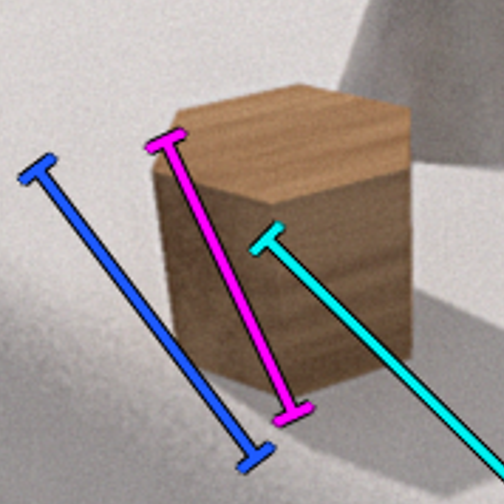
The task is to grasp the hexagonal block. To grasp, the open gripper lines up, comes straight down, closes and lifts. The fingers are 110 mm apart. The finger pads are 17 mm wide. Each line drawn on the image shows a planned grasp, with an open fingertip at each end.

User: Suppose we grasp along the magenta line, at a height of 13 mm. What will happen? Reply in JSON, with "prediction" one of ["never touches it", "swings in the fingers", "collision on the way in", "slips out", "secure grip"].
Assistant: {"prediction": "secure grip"}
